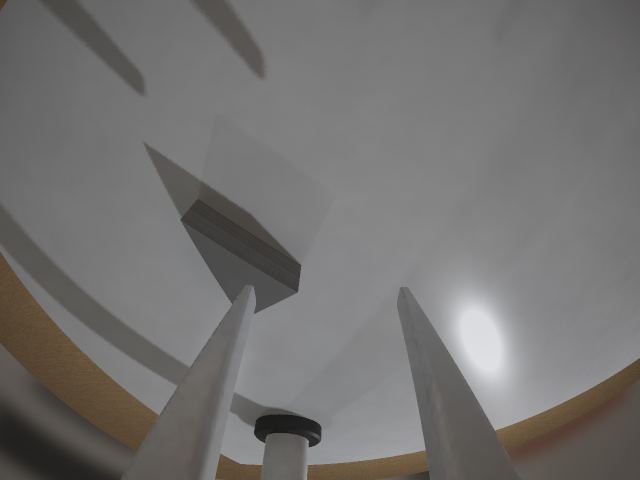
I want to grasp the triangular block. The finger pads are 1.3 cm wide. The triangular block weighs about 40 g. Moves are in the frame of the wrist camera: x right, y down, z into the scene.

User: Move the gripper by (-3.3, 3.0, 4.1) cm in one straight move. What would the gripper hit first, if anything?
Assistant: Nothing

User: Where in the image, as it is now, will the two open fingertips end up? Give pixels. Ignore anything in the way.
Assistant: (219, 328) and (322, 334)

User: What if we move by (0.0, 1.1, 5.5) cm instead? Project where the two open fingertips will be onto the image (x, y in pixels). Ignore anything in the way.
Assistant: (274, 294) and (375, 296)

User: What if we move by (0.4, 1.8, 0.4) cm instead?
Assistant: (265, 329) and (401, 330)

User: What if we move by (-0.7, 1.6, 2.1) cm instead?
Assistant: (251, 315) and (373, 318)

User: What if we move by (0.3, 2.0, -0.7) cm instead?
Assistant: (260, 341) and (406, 342)
